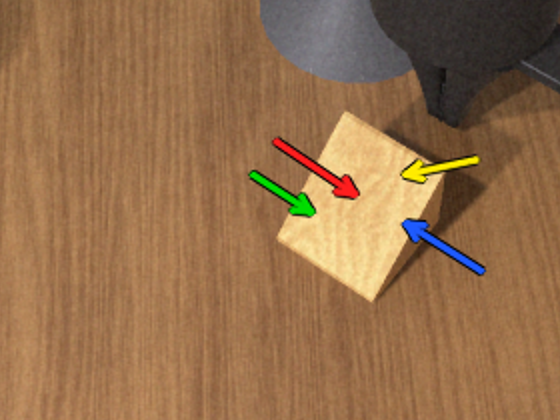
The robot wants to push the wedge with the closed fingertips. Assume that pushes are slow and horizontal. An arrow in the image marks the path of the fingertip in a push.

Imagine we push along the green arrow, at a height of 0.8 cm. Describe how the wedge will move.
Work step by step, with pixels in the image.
The push goes from [252, 174] to [310, 211].
In the image, it goes mostly right.
The center of mass is at [368, 202]. Projected to the push's height, it's at [368, 209].
The push's line passes below the center of mass.
Pushing right, below the center of mass, turns it counterclockwise.
Answer: It slides, and turns counterclockwise by about 10° (seen from above).
